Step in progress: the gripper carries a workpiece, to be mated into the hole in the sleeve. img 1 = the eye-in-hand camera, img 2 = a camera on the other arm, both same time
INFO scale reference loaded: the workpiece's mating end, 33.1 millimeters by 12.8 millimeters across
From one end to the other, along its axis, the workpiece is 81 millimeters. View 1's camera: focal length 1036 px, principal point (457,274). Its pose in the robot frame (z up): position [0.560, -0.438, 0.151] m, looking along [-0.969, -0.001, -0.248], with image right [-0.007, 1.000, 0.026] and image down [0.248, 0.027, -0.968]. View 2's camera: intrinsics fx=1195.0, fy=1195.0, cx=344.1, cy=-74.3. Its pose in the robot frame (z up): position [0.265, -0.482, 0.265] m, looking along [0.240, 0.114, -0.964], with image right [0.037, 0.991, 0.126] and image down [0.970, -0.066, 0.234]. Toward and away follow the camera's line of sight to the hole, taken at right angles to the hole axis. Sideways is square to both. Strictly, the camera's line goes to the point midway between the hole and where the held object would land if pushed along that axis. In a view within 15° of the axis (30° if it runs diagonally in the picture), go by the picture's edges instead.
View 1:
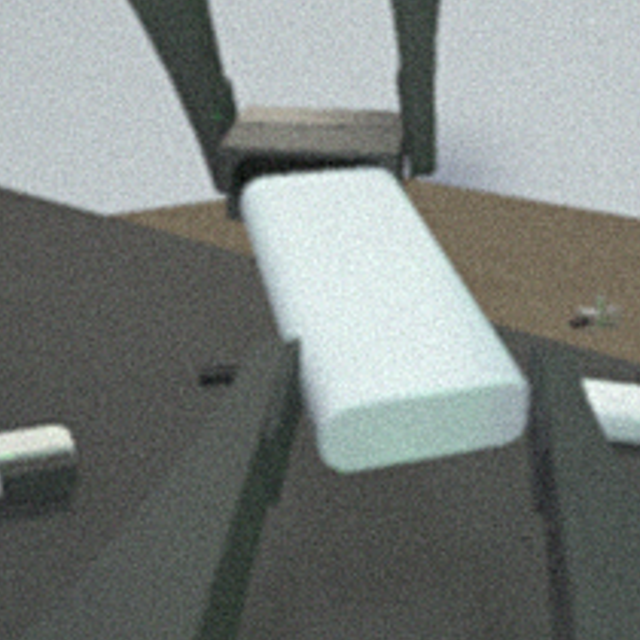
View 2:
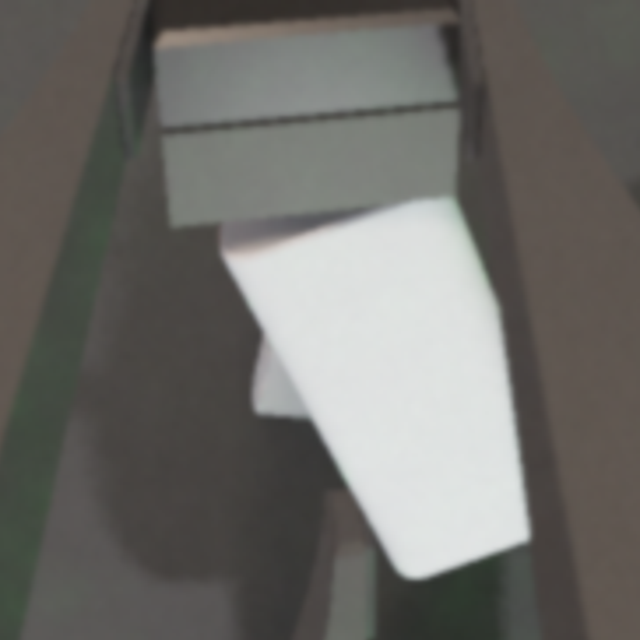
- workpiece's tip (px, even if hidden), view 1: (320,199)
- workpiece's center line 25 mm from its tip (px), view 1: (346,253)
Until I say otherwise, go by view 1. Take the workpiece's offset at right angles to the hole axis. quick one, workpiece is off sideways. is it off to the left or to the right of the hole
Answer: to the right
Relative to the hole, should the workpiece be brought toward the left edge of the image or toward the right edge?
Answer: It should be brought toward the left edge.
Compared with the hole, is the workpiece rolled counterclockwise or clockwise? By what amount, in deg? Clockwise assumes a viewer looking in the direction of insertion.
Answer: 0°
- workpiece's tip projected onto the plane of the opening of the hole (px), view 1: (323,189)
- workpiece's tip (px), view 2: (327,196)
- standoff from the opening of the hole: 5.3 mm
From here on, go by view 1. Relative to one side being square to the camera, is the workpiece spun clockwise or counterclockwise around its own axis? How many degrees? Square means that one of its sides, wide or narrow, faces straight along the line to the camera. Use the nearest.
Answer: 22° clockwise
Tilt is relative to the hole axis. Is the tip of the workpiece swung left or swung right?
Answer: It's swung left.
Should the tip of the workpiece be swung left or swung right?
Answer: It should be swung right.
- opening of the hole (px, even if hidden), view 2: (307,170)
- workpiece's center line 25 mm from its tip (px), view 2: (381,311)
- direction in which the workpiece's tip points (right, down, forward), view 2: [-0.32, -0.81, -0.49]
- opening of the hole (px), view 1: (311,187)
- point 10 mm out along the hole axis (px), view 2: (308,226)
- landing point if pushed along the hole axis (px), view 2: (326,166)
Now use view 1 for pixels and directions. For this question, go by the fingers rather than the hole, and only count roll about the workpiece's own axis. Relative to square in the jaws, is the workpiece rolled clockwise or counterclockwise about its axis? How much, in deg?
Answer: 0°
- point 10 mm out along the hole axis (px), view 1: (304,206)
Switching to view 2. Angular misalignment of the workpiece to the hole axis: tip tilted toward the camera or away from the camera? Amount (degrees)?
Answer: 4° toward
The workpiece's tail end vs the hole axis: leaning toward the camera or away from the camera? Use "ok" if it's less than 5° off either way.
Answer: ok
